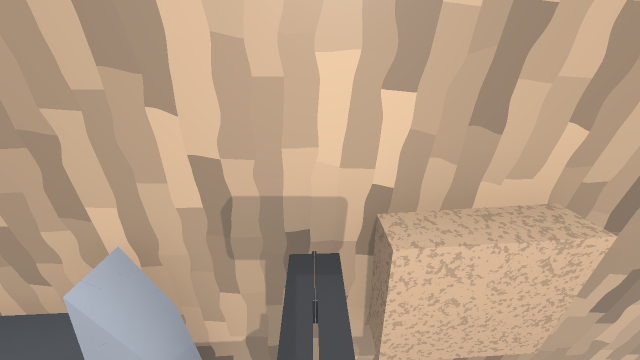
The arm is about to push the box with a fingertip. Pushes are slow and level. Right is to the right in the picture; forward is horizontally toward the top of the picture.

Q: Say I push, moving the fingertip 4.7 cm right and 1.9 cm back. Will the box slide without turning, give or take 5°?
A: Yes.

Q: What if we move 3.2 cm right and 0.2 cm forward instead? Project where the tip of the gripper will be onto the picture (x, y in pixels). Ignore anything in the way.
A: [386, 256]

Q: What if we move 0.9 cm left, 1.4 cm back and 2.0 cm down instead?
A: [298, 251]
